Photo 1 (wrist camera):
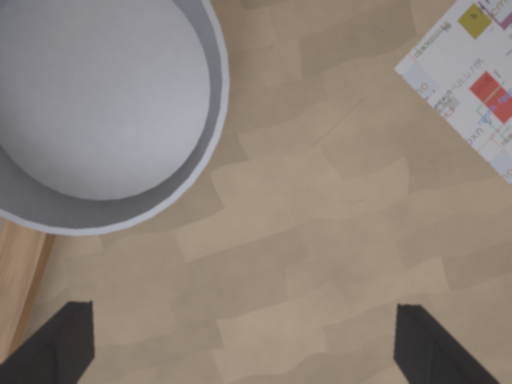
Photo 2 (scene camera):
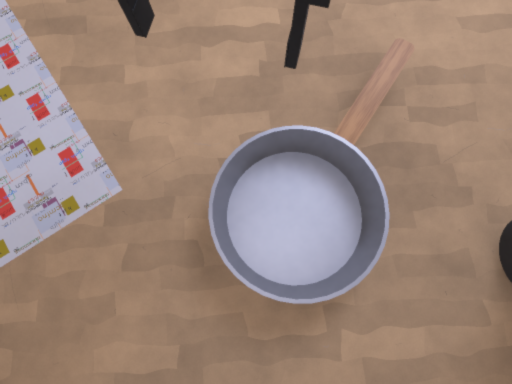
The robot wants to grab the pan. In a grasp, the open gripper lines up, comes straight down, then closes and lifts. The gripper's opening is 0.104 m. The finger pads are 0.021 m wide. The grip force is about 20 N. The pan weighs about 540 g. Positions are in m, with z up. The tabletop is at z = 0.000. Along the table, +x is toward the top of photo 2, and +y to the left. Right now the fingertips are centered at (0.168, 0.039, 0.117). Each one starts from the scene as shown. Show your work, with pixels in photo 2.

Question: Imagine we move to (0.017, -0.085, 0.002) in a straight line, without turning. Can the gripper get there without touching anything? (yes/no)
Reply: Path of the gripper's tip: (218, 40) to (355, 256)
Height above the table: 0.117 m to 0.002 m
After 0.153 m, a finger hits the pan at (383, 202).
Answer: no

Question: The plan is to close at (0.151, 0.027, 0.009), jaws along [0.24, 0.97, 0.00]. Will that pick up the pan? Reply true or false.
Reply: Open fingertips: (193, 115) and (289, 136)
Their height above the table: 0.009 m
Way in: a finger hits the pan at (293, 126).
Answer: false
